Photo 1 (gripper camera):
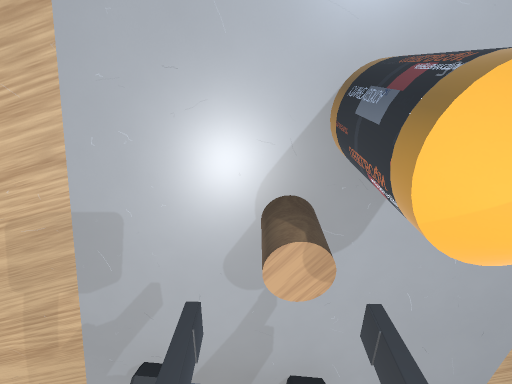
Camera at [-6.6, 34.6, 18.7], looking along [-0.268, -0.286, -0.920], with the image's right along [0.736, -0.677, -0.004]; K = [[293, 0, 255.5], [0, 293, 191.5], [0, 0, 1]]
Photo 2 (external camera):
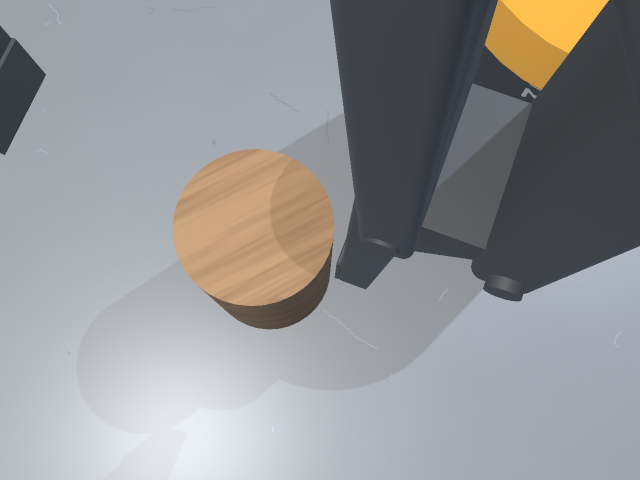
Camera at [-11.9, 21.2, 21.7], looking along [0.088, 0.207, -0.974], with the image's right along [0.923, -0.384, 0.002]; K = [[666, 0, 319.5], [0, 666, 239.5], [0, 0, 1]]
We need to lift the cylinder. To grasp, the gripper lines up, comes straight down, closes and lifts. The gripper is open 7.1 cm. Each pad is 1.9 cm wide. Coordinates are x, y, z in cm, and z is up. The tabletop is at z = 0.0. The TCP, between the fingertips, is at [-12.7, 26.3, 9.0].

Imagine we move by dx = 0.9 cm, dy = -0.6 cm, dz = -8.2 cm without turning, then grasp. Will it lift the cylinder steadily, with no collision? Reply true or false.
true

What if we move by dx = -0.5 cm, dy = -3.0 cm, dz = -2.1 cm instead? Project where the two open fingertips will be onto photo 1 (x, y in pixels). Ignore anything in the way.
[242, 323] and [373, 324]

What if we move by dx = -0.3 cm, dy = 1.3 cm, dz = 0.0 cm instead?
[175, 304] and [340, 306]

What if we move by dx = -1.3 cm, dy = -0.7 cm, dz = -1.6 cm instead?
[200, 312] and [339, 314]

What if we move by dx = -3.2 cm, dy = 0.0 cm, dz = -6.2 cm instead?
[185, 269] and [292, 270]

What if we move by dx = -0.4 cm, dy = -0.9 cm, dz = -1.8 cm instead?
[214, 305] and [354, 306]

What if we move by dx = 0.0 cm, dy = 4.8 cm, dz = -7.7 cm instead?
[168, 181] and [279, 182]
